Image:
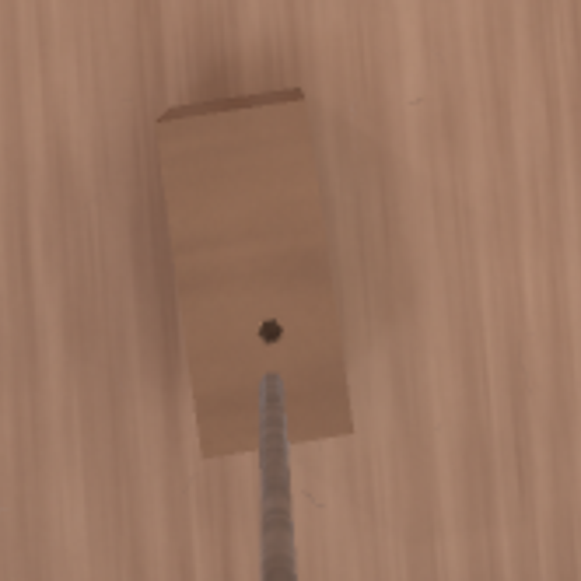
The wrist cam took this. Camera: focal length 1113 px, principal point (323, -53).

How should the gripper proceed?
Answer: Swing the grasped screwdriver's tail end 3° towards the camera, pivoting on its leading end. Roll it 9° counterclockwise, as seen from its tail end. Move the grasped screwdriver 1.0 mm away from the camera. Then slide it straight in.
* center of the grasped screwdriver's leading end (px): (271, 383)
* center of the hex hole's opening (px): (270, 331)
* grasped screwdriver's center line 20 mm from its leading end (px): (274, 454)
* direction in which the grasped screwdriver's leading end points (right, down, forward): [-0.06, 0.01, 1.00]
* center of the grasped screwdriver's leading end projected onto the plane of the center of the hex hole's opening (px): (271, 324)
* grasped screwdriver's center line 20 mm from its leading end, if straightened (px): (271, 446)
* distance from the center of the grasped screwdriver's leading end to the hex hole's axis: 1.0 mm
